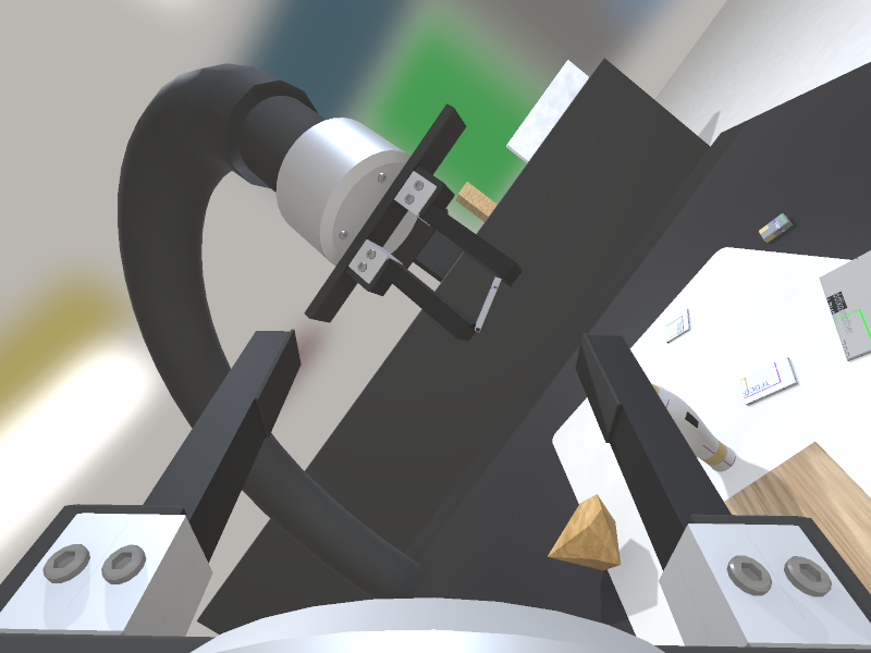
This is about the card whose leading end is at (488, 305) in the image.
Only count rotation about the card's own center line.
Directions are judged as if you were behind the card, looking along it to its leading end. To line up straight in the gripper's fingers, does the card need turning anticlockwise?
Yes
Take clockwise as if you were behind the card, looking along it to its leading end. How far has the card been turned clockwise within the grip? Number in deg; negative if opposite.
+15
